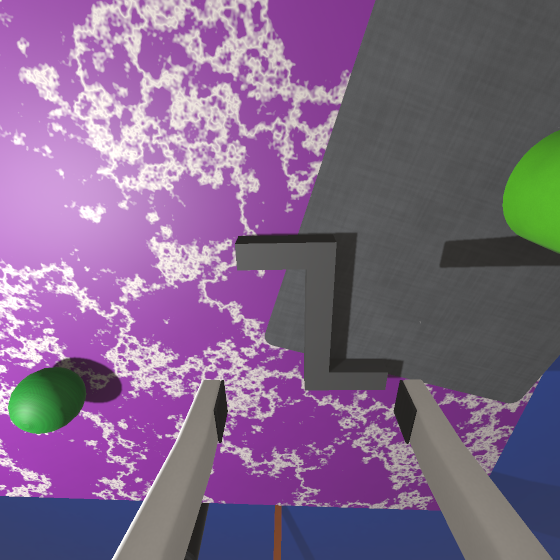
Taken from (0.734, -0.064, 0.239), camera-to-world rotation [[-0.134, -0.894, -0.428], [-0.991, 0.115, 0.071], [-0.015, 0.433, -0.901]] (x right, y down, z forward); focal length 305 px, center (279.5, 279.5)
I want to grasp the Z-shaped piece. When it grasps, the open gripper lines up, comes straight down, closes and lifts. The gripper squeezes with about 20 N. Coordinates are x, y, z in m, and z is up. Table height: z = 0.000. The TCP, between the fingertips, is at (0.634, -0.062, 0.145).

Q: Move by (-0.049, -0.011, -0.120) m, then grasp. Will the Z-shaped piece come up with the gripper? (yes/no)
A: no

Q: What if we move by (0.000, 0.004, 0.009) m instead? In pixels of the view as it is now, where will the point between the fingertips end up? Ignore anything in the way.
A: (303, 415)

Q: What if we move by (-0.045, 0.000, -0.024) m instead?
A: (315, 420)

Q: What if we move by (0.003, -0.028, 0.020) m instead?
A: (394, 426)

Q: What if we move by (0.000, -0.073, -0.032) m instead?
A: (451, 332)
